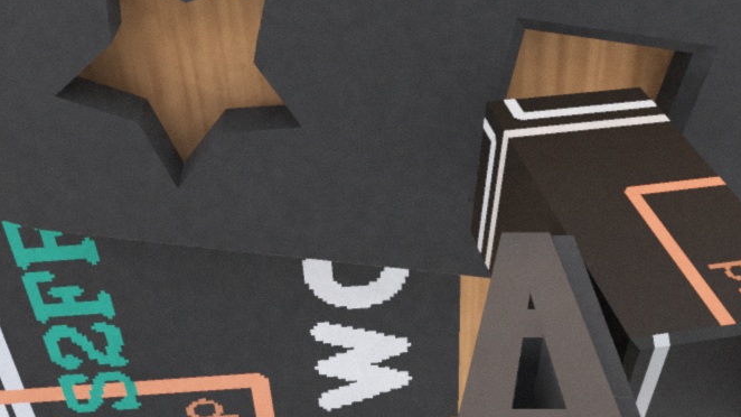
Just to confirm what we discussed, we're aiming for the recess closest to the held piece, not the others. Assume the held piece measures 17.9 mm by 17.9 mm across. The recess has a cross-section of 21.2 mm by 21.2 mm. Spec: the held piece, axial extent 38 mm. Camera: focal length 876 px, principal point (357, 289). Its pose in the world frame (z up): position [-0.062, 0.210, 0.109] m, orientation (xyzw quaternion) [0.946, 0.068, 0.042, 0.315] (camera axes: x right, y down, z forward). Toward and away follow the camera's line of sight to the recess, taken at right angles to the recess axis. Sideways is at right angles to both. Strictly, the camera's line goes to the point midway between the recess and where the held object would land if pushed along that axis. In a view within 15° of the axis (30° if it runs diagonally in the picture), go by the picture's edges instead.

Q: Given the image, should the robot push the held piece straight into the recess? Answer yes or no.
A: No. Tilt the held piece's rear end 5 deg to the left and 9 deg nearer to the camera, pivoting on its tip. Roll it 9 deg clockwise, as seen from its rear end. Move the held piece 6 mm to the right and 4 mm further from the camera. Then push it straight in.
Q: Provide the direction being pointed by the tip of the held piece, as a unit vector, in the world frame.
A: [-0.17, 0.06, -0.98]
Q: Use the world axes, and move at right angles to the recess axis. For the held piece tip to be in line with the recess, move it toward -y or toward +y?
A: +y
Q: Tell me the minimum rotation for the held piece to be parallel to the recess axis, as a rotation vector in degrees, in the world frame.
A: [-4, -10, 0]
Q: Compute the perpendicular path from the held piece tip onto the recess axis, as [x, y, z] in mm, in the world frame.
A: [6.5, 0.8, 0.0]
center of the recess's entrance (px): (586, 127)
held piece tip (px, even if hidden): (549, 159)
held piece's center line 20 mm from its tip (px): (620, 268)
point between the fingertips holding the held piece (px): (665, 311)
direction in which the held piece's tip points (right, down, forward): [-0.20, -0.66, 0.73]
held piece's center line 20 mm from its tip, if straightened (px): (591, 256)
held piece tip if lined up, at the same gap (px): (604, 160)
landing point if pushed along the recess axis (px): (535, 126)
